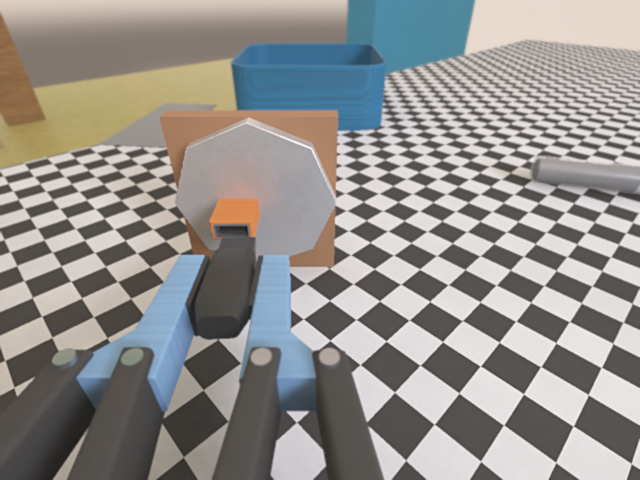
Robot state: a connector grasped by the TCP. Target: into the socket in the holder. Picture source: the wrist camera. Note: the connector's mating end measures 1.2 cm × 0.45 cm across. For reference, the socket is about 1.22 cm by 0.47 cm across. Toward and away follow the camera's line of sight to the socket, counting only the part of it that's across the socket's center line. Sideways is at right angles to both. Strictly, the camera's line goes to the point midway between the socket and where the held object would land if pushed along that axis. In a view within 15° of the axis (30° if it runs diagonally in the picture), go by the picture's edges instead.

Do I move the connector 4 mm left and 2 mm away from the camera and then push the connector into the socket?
Not yet. Tilt the connector's tail end 8° away from the camera, pivoting on its leading end. Then make that move, and slide it straight in.
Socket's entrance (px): (231, 231)
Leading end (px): (239, 242)
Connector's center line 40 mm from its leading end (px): (221, 315)
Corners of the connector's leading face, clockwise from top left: (221, 237), (255, 236), (256, 247), (223, 248)
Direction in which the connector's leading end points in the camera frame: [-0.07, -0.48, 0.87]
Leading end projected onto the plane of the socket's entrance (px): (243, 230)
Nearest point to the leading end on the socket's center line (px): (227, 243)
